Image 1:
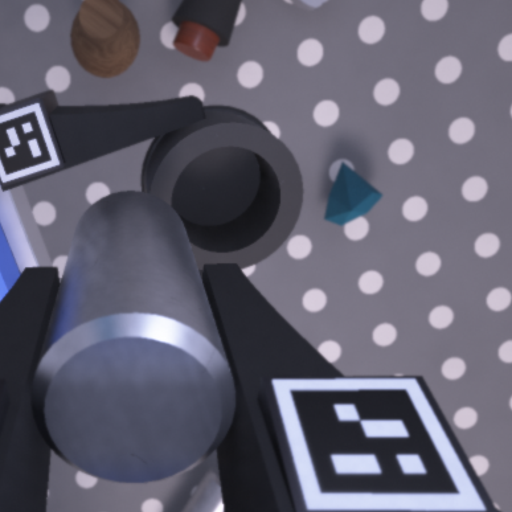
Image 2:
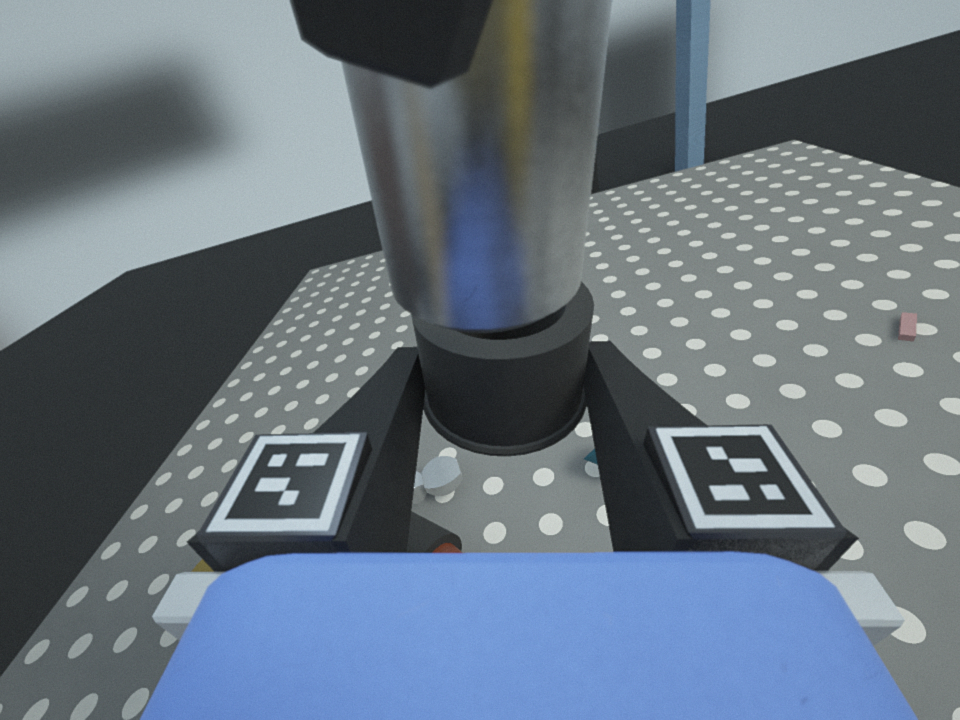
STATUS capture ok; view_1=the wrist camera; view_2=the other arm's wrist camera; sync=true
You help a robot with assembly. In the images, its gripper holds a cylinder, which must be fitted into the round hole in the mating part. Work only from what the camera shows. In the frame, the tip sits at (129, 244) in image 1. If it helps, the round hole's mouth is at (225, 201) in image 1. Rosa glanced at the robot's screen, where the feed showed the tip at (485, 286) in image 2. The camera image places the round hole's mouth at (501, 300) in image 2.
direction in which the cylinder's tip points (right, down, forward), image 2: [0.06, 0.76, 0.65]
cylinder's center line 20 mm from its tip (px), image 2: (477, 126)
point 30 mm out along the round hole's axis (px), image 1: (249, 239)
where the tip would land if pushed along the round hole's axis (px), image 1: (129, 221)
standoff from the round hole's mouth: 18 mm
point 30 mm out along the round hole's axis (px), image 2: (496, 146)

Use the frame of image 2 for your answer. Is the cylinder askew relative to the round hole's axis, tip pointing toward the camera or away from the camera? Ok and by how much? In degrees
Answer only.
0°

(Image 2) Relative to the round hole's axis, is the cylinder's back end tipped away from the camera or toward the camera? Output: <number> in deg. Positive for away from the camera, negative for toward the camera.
0
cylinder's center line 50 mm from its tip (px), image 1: (131, 357)

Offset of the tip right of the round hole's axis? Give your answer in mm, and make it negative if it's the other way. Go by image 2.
-2
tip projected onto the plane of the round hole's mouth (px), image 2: (490, 380)

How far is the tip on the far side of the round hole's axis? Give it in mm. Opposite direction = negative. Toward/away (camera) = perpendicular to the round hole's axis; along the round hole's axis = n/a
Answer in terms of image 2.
-24

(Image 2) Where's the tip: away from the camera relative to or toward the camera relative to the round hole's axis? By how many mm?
toward, 24 mm
